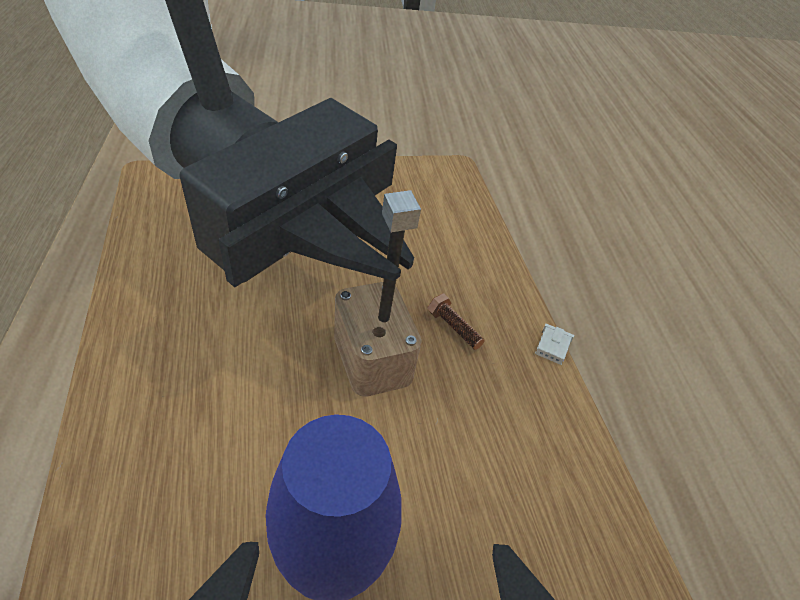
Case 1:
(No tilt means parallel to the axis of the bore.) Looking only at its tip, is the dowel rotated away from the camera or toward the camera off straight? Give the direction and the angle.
Away from the camera, 4°
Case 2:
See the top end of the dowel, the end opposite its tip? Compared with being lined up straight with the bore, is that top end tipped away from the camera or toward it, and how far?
Toward the camera, 4 degrees.
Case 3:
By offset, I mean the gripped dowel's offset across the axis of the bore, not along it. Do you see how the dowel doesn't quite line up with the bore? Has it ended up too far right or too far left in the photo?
It's ended up too far right.
